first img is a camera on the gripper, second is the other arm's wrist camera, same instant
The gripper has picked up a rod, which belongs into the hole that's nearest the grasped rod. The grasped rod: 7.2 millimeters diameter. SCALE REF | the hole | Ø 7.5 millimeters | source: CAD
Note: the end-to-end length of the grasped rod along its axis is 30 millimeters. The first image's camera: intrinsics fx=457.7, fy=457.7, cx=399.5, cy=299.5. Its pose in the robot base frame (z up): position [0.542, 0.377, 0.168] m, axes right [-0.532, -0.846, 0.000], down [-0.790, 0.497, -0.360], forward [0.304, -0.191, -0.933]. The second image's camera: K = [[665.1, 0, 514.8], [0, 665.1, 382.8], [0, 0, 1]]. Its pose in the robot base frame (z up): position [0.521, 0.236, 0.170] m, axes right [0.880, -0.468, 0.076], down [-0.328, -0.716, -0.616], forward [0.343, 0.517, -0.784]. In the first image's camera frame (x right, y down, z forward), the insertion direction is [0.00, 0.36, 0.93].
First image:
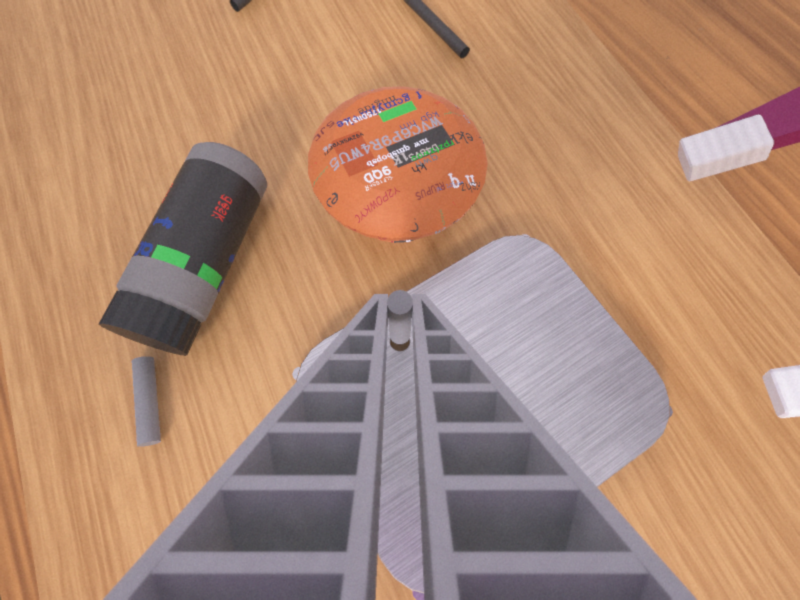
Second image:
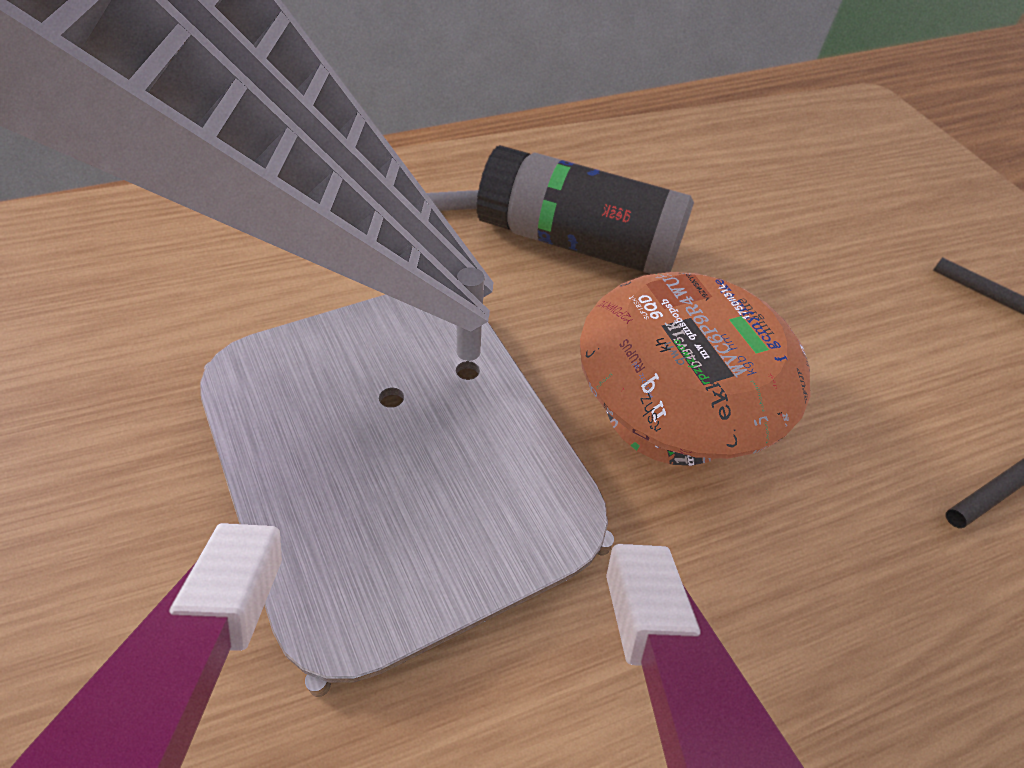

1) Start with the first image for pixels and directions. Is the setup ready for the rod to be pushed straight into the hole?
Yes. It's lined up and straight, so push it straight in.
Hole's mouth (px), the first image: [399, 341]
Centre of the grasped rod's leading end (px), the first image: [399, 333]
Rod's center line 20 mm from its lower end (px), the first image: [399, 314]
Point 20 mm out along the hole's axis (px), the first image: [399, 323]
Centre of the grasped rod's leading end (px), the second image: [468, 351]
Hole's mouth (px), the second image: [467, 370]
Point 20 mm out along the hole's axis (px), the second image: [469, 326]
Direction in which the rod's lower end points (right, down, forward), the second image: [-0.08, 0.62, 0.78]
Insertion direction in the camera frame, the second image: [-0.08, 0.62, 0.78]
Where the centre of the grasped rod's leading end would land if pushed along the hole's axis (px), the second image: [467, 370]
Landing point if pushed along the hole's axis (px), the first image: [399, 341]
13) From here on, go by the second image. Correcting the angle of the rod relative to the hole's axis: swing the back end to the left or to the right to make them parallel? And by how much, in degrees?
0.0°
